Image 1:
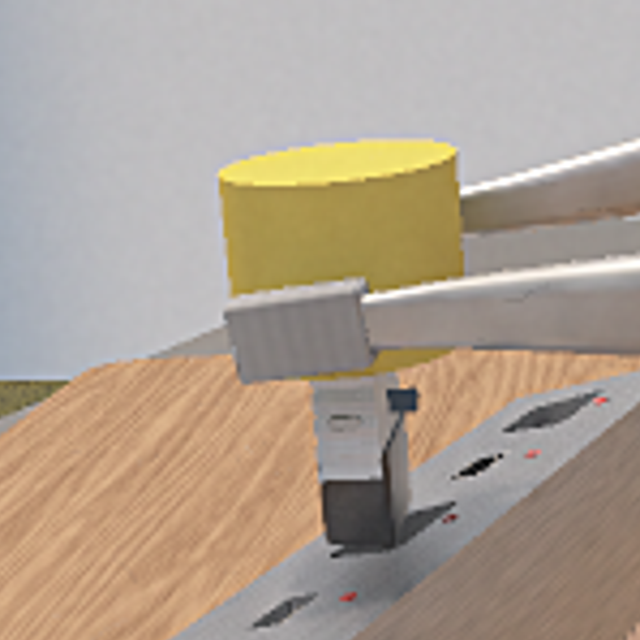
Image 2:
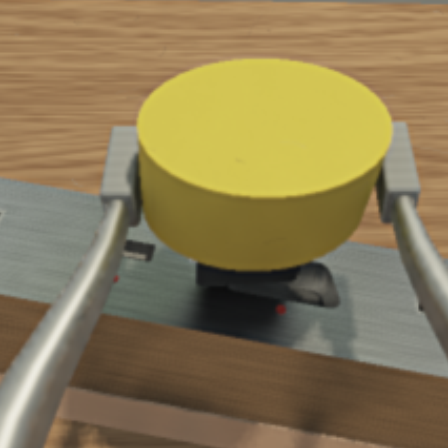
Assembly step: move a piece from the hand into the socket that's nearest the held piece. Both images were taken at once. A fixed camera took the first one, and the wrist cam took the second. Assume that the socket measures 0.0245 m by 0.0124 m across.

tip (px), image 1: (368, 526)
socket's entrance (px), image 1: (391, 531)
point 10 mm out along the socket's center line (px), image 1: (371, 460)
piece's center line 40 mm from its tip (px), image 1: (342, 213)
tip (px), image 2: (245, 264)
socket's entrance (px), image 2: (285, 277)
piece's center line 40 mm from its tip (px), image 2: (263, 146)
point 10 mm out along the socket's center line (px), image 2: (292, 245)
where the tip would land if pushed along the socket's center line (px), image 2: (243, 274)
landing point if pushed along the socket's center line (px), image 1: (374, 548)
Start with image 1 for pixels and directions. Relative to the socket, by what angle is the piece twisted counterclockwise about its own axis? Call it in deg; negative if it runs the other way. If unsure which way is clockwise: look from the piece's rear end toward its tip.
15
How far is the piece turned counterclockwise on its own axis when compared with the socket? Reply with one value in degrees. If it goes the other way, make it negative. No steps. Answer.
15
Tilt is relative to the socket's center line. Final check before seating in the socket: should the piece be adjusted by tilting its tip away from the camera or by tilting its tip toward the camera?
It should be adjusted by tilting its tip 6° toward the camera.
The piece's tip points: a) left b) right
a
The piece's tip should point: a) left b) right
b
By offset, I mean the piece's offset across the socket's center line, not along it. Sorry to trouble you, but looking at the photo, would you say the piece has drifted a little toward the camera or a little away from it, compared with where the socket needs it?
toward
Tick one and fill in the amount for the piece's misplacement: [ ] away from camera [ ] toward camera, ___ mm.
Toward camera, 8.6 mm
